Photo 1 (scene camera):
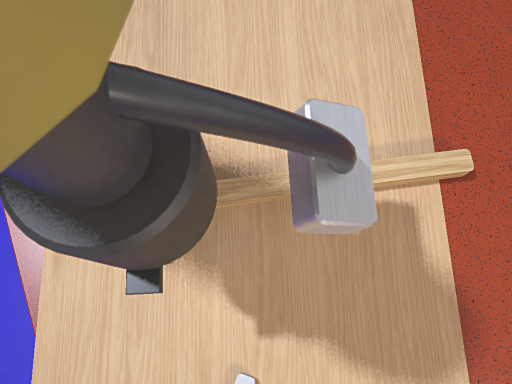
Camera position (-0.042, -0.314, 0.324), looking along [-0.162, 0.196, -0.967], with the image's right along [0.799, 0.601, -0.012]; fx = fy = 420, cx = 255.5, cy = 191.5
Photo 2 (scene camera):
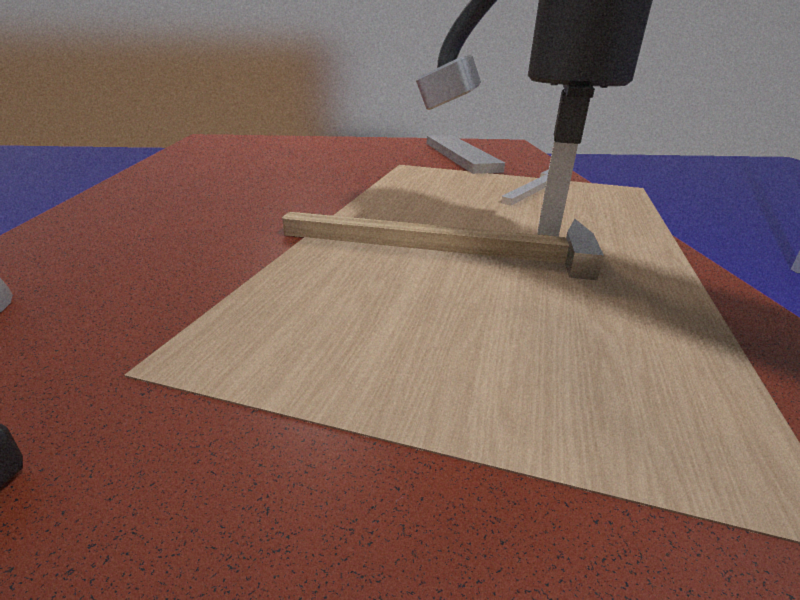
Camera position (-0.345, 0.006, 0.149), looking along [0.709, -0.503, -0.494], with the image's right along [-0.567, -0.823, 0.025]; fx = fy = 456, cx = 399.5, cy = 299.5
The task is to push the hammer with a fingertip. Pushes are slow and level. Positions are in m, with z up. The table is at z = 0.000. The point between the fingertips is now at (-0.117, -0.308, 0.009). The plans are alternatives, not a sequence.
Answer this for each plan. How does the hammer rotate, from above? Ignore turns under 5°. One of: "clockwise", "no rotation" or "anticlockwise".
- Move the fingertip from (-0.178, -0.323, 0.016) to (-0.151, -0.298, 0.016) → no rotation
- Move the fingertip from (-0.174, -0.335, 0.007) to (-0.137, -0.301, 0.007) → anticlockwise
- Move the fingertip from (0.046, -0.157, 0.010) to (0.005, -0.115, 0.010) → anticlockwise
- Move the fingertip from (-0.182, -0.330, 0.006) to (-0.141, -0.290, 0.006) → no rotation
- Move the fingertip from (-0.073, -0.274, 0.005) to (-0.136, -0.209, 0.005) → anticlockwise
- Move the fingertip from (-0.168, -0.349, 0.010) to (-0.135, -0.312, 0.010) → anticlockwise
